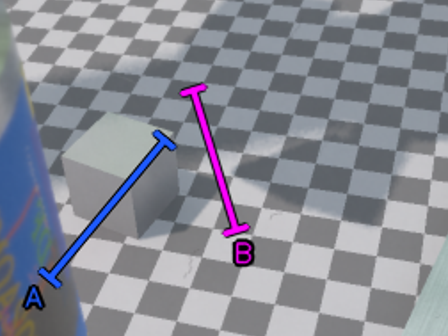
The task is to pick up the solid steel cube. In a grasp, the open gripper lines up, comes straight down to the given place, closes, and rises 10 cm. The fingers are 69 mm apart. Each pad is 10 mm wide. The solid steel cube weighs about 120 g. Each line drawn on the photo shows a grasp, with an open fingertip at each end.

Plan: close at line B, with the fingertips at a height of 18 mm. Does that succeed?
No
